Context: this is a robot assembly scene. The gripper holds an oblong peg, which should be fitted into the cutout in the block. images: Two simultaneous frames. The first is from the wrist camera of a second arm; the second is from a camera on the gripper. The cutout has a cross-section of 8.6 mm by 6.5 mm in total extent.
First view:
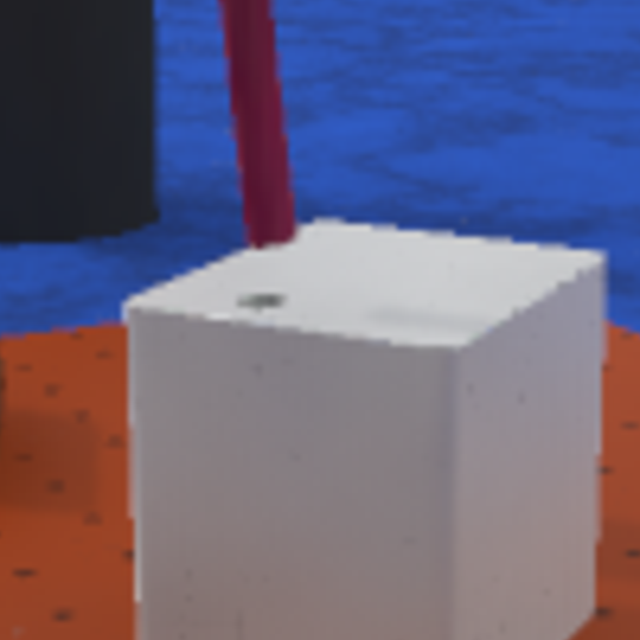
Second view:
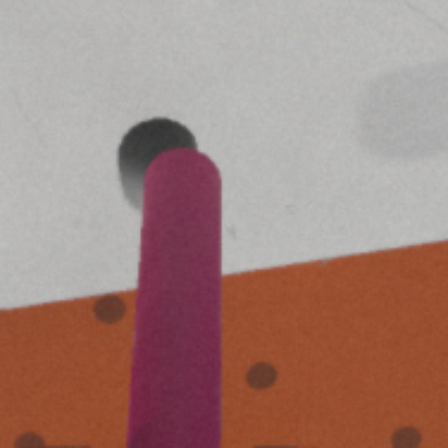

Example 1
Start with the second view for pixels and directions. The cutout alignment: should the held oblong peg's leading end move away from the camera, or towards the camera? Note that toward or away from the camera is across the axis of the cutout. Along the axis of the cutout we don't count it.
away
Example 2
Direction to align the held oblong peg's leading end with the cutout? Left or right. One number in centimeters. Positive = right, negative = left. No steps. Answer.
-0.13
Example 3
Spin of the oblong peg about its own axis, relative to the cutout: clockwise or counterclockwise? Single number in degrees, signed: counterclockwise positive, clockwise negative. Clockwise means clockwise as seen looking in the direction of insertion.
-7
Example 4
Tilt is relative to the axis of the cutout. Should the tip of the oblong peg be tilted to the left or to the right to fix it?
The tip should be tilted to the left.
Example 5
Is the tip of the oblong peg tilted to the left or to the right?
The tip is tilted to the right.
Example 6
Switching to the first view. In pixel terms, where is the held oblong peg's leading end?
[272, 242]
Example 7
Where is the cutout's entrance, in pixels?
[261, 300]
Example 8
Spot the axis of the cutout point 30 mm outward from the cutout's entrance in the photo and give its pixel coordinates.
[259, 91]
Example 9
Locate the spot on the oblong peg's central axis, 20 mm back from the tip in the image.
[256, 102]
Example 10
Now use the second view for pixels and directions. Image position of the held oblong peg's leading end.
[183, 195]
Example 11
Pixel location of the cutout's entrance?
[160, 168]
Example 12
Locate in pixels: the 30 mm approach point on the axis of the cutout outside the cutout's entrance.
[199, 346]
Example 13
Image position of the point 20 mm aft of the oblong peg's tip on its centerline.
[178, 321]
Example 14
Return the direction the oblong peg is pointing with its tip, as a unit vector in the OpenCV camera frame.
[0.00, -0.52, 0.85]
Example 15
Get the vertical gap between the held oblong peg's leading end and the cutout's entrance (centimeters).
0.84
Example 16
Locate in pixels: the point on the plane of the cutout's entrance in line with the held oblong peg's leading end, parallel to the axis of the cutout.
[172, 151]
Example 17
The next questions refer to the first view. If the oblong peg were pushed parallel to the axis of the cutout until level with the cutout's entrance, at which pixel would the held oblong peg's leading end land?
[273, 299]
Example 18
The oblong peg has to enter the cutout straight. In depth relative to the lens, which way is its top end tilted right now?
Away from the lens
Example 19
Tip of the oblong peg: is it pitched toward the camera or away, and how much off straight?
Toward, 3°
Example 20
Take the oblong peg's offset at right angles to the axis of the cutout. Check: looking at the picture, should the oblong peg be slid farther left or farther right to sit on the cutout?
Farther left
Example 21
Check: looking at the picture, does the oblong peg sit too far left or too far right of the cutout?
Too far right
